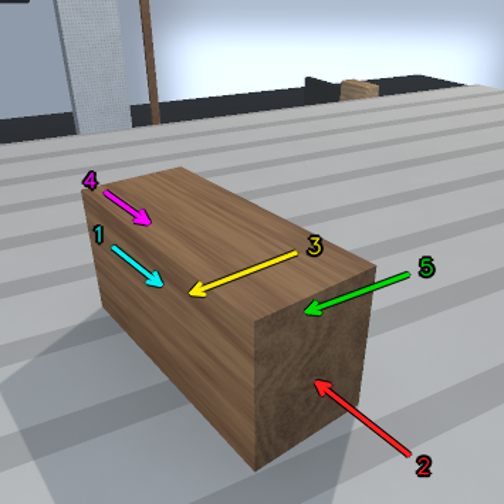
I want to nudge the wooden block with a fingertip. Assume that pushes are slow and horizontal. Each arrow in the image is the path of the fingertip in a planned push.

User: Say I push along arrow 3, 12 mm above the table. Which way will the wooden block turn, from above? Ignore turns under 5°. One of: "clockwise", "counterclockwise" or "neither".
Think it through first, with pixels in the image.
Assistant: The push goes from (295, 252) to (191, 293).
In the image, it goes mostly left.
The center of mass is at (210, 290). Projected to the push's height, it's at (212, 328).
The push's line passes above the center of mass.
Pushing left, above the center of mass, turns it counterclockwise.
Answer: counterclockwise
